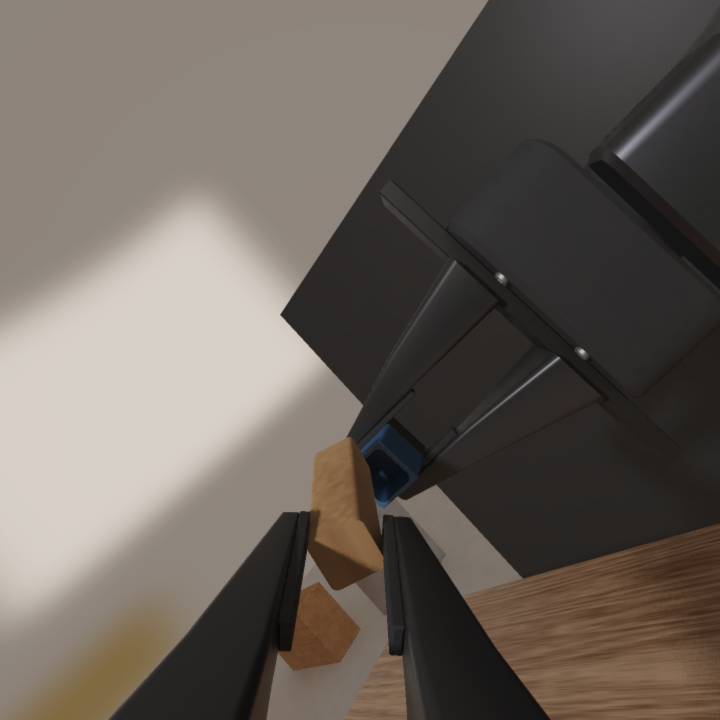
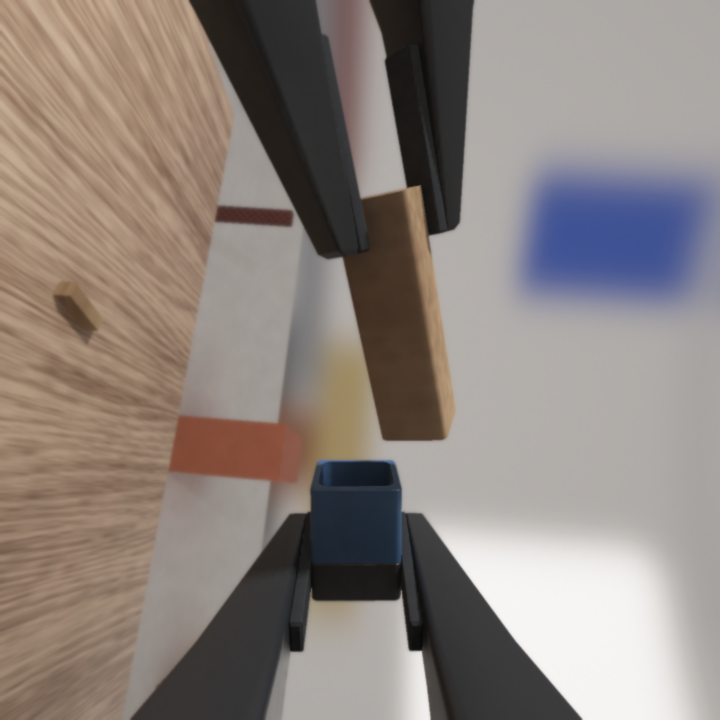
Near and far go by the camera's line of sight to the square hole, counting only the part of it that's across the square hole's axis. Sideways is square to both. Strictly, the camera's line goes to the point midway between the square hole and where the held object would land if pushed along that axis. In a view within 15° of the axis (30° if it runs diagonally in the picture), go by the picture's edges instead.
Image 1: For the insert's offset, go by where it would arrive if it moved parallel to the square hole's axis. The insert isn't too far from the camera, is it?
No, it isn't.

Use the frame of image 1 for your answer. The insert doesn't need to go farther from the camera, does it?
Yes, it does.

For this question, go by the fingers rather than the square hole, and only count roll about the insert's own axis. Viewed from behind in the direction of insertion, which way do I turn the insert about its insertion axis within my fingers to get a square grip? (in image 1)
Clockwise

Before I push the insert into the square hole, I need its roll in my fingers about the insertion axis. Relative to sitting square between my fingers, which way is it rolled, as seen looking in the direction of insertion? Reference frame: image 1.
Counterclockwise

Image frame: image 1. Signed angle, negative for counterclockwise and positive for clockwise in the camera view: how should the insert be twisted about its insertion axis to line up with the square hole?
-21°

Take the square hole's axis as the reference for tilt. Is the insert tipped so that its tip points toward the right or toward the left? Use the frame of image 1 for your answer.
Its tip points toward the left.

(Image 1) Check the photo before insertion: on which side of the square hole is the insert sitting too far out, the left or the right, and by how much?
The left, 13.1 mm

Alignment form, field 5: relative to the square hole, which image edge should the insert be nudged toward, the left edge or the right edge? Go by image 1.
Right edge

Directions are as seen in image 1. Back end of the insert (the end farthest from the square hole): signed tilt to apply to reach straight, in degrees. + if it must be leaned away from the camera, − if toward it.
10°

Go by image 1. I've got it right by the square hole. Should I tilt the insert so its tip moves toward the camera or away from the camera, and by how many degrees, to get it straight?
Tip toward the camera, 10°

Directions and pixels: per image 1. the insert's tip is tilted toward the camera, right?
no
